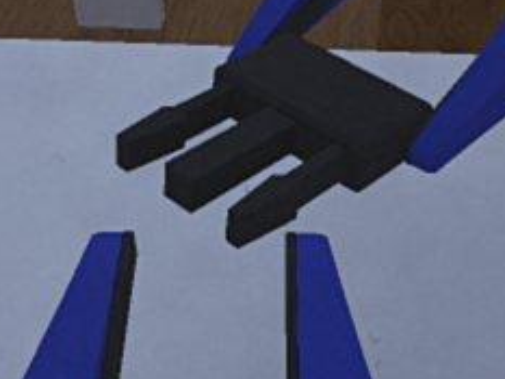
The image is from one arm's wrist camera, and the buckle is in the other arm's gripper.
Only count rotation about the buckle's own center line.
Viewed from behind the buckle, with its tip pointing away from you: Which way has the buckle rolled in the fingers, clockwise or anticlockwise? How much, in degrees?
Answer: 4° anticlockwise
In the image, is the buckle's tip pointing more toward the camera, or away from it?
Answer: Toward
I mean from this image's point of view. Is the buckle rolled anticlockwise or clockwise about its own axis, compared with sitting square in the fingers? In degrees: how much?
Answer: 4° clockwise
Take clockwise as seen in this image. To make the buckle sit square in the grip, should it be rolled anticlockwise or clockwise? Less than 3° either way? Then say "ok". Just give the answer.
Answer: Anticlockwise
